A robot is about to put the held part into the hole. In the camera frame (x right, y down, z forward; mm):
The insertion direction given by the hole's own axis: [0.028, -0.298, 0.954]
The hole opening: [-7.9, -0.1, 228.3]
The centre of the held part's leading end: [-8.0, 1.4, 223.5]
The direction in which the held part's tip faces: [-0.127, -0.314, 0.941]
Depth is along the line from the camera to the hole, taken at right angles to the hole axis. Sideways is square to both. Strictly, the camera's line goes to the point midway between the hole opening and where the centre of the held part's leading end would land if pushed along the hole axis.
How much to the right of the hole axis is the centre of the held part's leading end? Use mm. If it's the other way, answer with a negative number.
0.0
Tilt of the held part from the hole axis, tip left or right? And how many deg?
9° left
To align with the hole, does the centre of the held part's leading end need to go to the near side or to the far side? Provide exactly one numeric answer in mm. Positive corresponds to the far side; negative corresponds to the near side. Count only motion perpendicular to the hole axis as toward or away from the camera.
-0.1
